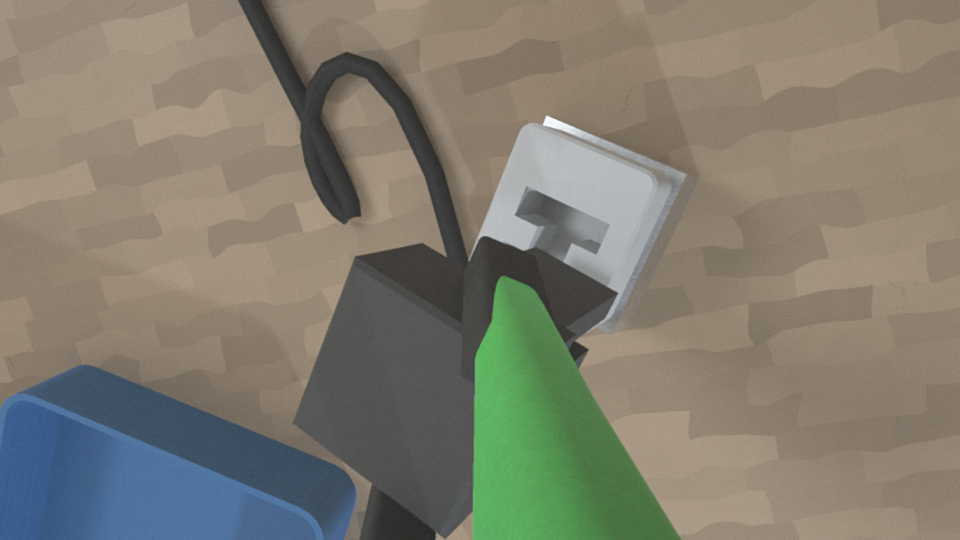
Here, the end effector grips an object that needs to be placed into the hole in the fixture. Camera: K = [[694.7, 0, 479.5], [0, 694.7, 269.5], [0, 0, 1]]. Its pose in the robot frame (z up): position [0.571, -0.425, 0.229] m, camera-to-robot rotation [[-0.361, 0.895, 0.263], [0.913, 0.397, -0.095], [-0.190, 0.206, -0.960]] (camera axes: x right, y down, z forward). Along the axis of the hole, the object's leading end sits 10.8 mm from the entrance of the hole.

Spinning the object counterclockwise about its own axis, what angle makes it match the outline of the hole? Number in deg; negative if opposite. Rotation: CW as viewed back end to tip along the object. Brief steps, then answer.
Across its tip, its midline runs from (517, 287) to (597, 334)
Matched to the hole, that would run from (516, 289) to (598, 331)
So it's rolled about 3° clockwise
Final answer: 3

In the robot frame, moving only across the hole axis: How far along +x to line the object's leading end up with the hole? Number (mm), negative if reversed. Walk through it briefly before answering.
Move down in the image ≈ -15.4 mm, along [0.72, 0.67, 0.18]
Move farther from the camera ≈ 0.4 mm, along [0.69, -0.70, -0.18]
x: -15.4 × 0.72 + 0.4 × 0.69 = -10.8 mm
Final answer: -10.8

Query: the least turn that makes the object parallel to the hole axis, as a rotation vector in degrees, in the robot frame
[0, -2, -1]

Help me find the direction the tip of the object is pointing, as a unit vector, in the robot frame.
[-0.04, 0.26, -0.97]

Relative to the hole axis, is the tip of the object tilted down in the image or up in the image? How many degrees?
up, 2°

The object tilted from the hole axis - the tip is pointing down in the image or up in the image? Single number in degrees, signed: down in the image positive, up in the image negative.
-2

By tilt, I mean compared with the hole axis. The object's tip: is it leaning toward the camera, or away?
toward

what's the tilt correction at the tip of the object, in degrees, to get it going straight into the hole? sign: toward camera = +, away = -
-2°

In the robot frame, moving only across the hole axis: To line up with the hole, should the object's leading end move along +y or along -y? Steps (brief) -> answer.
Move down in the image ≈ -15.4 mm, along [0.72, 0.67, 0.18]
Move farther from the camera ≈ 0.4 mm, along [0.69, -0.70, -0.18]
y: -15.4 × 0.67 + 0.4 × -0.7 = -10.6 mm
Final answer: -y

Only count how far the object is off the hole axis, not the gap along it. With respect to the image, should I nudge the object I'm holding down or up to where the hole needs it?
up

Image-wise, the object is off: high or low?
Low

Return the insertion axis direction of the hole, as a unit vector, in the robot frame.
[0.00, 0.26, -0.97]
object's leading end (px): (556, 310)
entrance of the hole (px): (548, 247)
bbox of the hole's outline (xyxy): [496, 187, 605, 308]
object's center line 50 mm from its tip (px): (463, 362)
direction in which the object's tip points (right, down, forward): [0.43, -0.14, 0.89]
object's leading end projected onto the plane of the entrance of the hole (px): (569, 303)
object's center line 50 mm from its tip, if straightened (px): (467, 351)
